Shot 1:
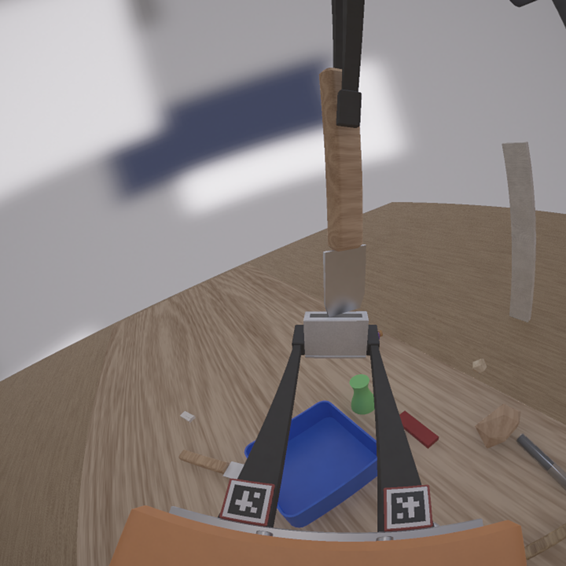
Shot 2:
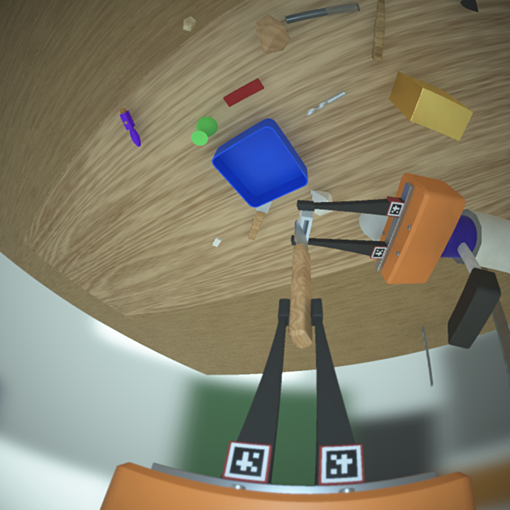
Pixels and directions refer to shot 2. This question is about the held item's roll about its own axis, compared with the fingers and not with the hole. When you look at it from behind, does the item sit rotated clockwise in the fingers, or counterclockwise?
counterclockwise

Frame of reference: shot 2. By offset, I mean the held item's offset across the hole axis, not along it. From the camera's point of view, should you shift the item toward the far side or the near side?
The far side

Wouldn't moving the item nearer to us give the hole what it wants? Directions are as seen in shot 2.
No

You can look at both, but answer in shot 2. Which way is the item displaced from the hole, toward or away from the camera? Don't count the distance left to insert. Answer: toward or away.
toward

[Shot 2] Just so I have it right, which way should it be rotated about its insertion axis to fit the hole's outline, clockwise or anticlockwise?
Clockwise

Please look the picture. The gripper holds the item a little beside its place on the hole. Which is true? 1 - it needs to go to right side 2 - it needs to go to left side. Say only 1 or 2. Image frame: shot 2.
1

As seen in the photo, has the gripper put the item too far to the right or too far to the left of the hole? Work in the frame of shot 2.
It has put it too far to the left.
